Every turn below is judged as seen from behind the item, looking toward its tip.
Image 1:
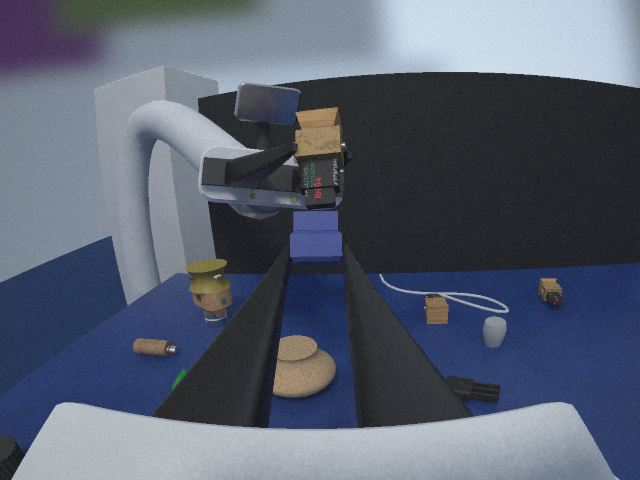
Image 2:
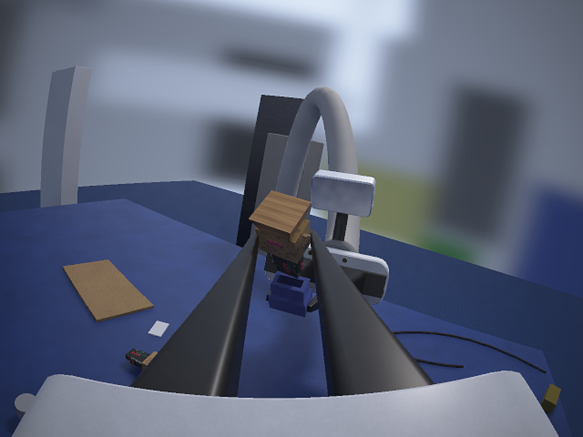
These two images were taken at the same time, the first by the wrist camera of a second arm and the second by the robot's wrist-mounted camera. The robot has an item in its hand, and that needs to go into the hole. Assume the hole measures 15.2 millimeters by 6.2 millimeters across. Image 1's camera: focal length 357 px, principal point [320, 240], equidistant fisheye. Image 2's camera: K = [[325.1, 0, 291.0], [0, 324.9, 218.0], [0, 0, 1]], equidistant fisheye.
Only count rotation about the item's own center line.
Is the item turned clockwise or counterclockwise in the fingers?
clockwise
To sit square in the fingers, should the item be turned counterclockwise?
yes
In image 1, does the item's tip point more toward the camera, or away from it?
toward
